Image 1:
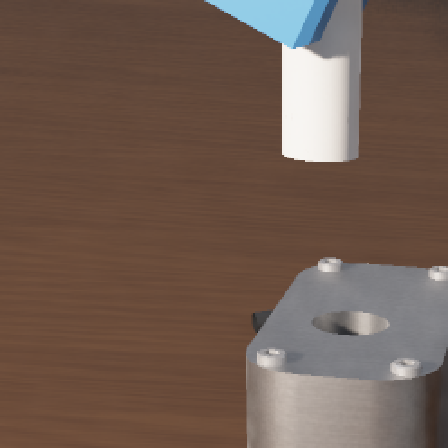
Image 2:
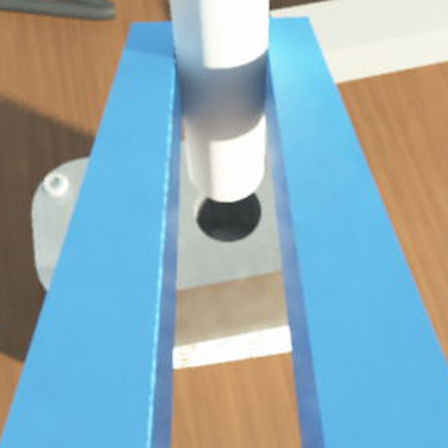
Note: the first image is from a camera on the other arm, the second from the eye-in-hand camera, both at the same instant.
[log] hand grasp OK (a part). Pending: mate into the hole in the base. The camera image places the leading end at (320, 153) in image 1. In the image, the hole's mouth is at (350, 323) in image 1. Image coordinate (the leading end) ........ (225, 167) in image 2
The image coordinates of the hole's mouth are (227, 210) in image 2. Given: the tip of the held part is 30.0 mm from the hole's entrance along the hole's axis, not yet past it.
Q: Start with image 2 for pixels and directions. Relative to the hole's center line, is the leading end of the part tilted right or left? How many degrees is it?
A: 0°
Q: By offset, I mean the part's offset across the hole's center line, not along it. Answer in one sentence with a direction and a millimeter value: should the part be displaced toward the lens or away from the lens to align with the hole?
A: It should be displaced 6 mm away from the lens.
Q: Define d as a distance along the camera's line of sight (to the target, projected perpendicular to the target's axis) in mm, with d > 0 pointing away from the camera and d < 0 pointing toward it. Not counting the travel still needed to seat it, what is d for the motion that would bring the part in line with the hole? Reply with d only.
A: 6
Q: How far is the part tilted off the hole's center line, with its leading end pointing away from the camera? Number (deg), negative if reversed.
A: -1
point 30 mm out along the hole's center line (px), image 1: (352, 157)
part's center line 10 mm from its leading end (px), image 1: (321, 95)
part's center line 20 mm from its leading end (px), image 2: (223, 106)
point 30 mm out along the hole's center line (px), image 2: (225, 138)
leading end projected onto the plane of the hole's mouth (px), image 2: (228, 237)
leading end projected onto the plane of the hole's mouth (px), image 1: (319, 319)
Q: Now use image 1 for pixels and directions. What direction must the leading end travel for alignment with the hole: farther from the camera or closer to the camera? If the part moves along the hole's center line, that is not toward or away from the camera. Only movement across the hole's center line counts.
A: closer
